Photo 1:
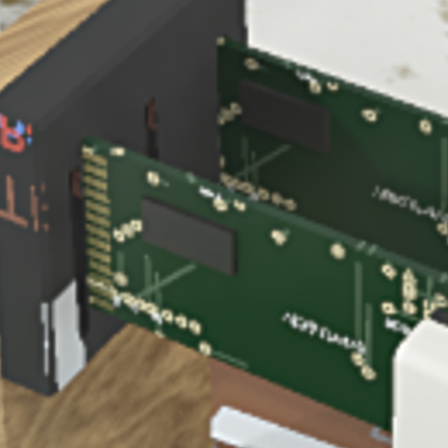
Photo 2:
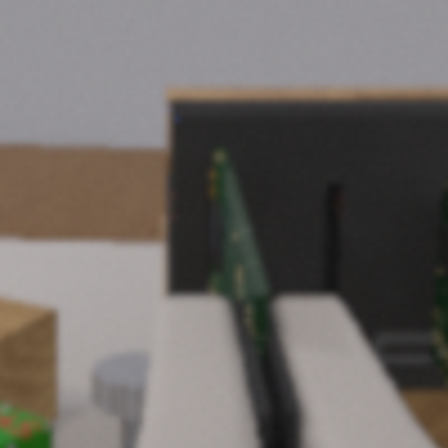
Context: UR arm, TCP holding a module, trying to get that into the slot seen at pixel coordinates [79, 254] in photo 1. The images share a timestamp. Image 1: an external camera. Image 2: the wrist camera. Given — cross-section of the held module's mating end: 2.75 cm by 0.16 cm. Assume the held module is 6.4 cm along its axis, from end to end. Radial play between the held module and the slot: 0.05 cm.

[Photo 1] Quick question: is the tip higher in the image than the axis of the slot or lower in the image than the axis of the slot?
higher
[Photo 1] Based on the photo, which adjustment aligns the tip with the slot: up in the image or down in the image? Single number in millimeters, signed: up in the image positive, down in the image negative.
-4
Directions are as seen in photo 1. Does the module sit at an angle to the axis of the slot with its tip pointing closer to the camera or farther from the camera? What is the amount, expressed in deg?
0°
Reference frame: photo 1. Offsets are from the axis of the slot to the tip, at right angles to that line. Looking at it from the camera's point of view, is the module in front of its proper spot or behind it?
front
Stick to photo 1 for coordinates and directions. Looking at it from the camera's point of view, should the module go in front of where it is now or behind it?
behind
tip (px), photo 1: (88, 221)
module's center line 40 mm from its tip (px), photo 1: (347, 326)
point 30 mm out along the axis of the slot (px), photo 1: (269, 331)
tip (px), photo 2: (217, 237)
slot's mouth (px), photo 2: (215, 273)
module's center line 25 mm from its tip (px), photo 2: (229, 293)
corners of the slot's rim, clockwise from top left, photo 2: (209, 183), (226, 183), (222, 360), (205, 360)
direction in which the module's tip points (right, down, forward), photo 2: [0.00, -0.33, 0.94]
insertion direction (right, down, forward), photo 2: [0.00, -0.33, 0.94]
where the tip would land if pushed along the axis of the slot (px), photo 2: (216, 234)
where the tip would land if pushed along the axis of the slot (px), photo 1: (77, 216)
